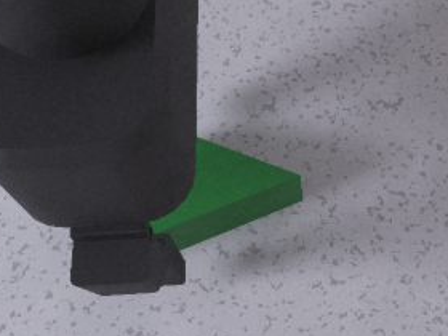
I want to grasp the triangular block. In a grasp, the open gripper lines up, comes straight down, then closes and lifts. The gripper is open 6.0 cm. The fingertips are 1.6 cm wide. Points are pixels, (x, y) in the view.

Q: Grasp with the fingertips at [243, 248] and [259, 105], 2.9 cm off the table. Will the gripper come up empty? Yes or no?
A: Yes
